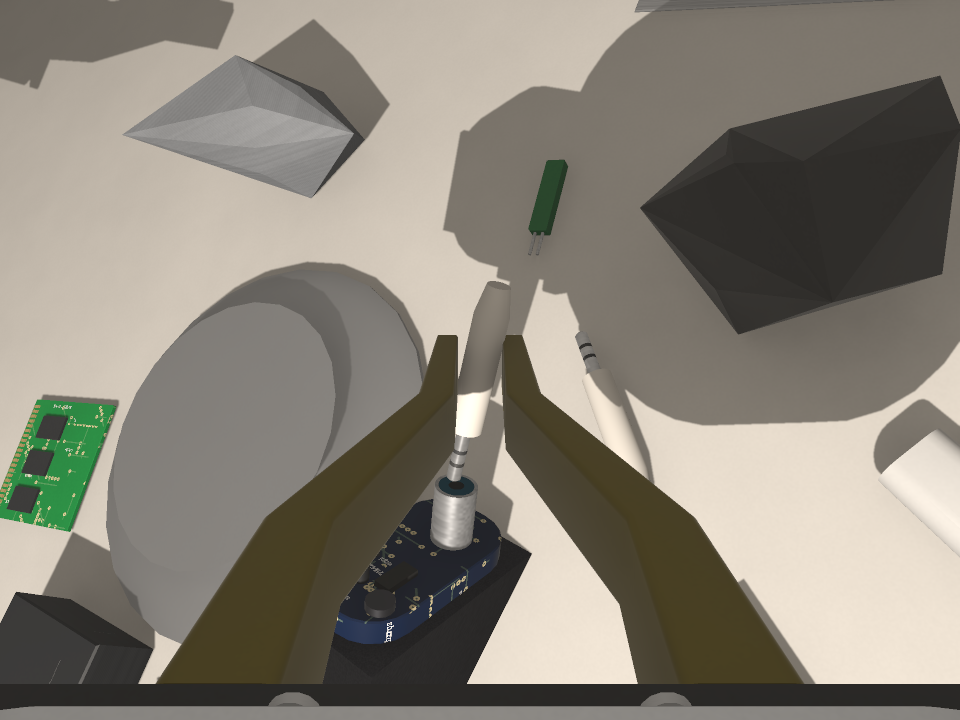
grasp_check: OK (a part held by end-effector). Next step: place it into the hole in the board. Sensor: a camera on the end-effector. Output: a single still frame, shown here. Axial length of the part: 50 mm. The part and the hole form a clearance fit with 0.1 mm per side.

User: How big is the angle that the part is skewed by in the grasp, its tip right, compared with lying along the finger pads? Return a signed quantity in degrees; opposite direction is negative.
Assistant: -12
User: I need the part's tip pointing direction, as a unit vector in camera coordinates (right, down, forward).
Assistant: [-0.21, 0.89, 0.39]
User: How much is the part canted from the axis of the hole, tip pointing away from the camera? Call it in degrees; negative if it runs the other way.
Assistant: 0
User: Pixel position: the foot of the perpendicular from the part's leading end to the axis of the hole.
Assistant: [456, 481]
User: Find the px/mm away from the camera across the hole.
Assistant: 2.3
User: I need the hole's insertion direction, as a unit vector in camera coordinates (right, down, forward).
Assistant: [-0.10, 0.91, 0.40]
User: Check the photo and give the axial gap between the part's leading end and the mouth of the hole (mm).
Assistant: 1.2
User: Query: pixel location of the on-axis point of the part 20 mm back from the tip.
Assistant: [470, 405]
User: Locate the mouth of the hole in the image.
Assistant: [456, 485]
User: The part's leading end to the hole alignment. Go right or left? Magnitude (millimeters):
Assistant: 0.9 mm right
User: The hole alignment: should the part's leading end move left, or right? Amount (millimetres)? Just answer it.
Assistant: 0.9 mm right
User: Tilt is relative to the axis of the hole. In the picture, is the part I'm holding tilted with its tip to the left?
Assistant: Yes
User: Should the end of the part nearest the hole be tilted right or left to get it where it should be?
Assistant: right
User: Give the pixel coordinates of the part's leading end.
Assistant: [453, 478]
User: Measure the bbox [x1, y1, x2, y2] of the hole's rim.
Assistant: [448, 481, 464, 489]
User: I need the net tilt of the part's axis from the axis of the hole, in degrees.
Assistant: 7
